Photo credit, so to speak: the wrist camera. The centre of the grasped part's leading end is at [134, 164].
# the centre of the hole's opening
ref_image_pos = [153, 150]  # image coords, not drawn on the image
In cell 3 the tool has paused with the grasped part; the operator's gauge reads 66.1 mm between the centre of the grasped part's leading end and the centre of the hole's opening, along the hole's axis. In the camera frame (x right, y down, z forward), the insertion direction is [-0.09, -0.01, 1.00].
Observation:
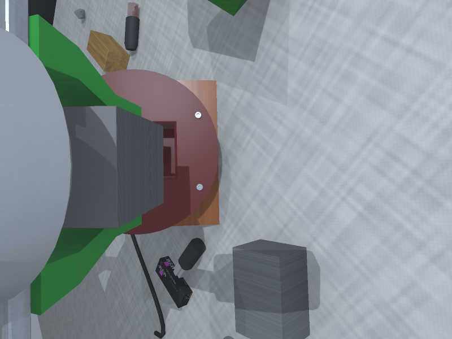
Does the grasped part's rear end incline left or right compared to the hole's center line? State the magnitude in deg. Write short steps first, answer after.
Leading end at [134, 164]
50 mm back along its center line: [82, 167]
If it were straight, that would be at [102, 163]
The difference has a component of 20.5 px left
At about 3.05 px/mm, that's 20.5 / 3.05 = 6.7 mm
Its rear end leans asin(6.7 / 50) = 8° that way, so its leading end points right
Final answer: 8 deg left
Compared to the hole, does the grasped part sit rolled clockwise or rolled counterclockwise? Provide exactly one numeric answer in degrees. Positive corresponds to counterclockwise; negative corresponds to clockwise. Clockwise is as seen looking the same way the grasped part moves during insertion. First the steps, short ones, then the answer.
Across its leading end, its midline runs from [134, 126] to [135, 202]
Matched to the hole, that would run from [133, 126] to [135, 202]
So it's rolled about 1° clockwise
Final answer: -1
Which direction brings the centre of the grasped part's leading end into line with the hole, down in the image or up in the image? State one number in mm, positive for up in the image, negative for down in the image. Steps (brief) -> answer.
Leading end at [134, 164], hole at [153, 150]
Gap along the axis ≈ 66.1 mm
Pushed straight in, it lands at [154, 164]
Its miss has a component of 14.0 px down in the image
Scale that way ≈ 1.37 px/mm
Offset = 14.0 / 1.37 = 10.2 mm
Final answer: 10.2
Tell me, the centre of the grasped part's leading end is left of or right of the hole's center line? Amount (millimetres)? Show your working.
Leading end at [134, 164], hole at [153, 150]
Gap along the axis ≈ 66.1 mm
Pushed straight in, it lands at [154, 164]
Its miss has a component of 1.1 px right
Scale that way ≈ 1.4 px/mm
Offset = 1.1 / 1.4 = 0.8 mm
Final answer: 0.8 mm right
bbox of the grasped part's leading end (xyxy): [105, 126, 163, 202]
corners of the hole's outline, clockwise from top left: [131, 124], [173, 123], [175, 177], [133, 178]
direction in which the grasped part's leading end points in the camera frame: [0.05, -0.03, 1.00]
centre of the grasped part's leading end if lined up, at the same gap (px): [133, 144]
